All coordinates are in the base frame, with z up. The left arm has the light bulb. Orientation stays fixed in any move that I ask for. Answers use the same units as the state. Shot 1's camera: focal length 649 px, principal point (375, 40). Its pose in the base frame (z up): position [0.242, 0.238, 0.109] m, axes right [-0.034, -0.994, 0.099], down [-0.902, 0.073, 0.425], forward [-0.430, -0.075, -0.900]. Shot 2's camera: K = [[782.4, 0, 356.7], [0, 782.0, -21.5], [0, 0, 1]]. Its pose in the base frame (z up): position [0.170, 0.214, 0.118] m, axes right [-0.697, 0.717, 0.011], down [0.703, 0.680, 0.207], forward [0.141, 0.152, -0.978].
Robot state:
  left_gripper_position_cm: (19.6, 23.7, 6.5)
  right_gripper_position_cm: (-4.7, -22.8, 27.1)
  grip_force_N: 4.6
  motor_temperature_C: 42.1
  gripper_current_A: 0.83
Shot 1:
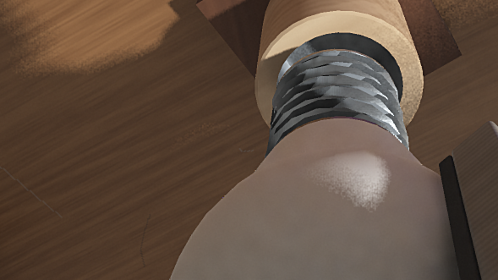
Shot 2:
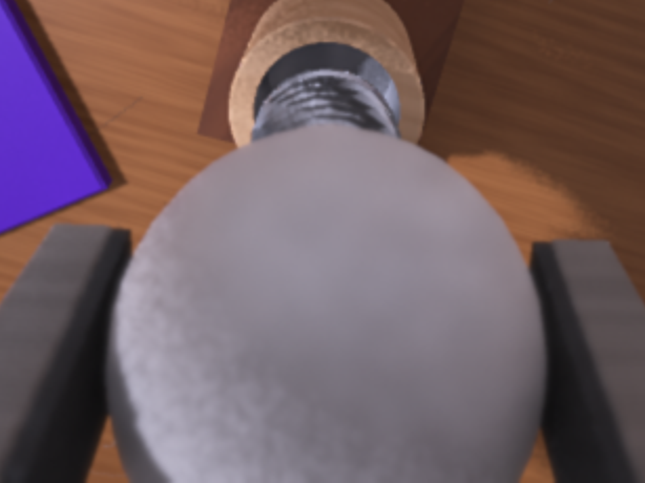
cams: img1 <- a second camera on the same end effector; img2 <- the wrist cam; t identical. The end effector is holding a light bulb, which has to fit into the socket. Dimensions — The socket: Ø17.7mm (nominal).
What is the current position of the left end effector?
(19.6, 23.7, 6.5)

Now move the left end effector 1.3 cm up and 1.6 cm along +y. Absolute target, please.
(19.6, 25.3, 7.8)

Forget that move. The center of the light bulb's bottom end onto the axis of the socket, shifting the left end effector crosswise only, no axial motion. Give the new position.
(19.5, 23.6, 6.5)
